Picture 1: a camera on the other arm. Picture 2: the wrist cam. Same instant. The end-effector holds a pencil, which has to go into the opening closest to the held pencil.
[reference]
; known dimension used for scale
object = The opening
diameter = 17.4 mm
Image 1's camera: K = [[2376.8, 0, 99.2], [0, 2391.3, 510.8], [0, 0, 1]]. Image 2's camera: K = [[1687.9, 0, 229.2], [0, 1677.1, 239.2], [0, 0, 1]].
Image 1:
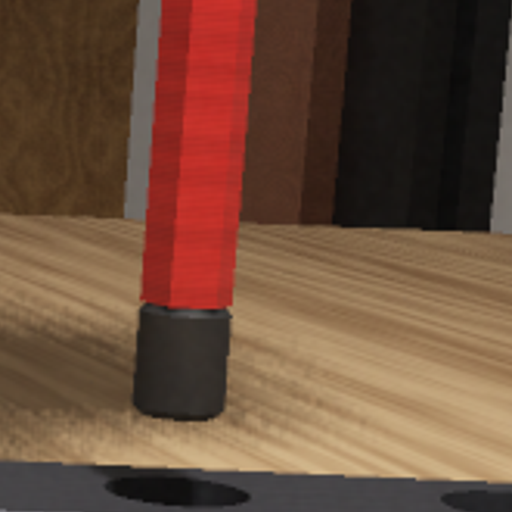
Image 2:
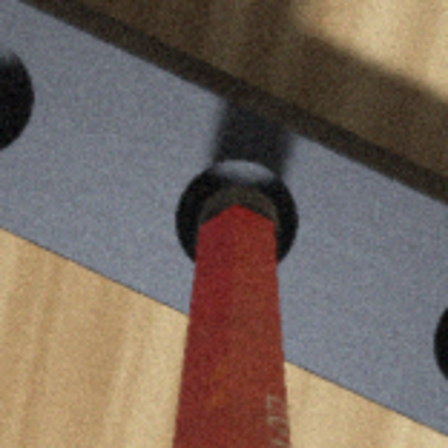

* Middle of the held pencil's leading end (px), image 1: (177, 414)
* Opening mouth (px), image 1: (177, 491)
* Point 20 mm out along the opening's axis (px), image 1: (190, 321)
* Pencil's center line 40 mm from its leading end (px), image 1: (204, 67)
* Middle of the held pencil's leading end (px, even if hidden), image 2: (238, 223)
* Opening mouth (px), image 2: (236, 221)
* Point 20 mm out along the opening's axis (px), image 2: (235, 253)
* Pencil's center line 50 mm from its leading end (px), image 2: (236, 320)
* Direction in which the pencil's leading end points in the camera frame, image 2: [0.01, -0.22, 0.98]
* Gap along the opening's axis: 8.8 mm
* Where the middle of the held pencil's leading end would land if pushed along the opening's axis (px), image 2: (238, 210)
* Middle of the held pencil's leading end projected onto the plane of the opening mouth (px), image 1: (171, 488)
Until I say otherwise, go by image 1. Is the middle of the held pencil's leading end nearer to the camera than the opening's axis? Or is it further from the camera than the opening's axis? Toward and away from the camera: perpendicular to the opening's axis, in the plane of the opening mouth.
Further
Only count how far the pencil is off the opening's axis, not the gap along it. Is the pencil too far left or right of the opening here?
left
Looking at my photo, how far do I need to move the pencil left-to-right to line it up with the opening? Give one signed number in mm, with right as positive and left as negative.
+0.6 mm
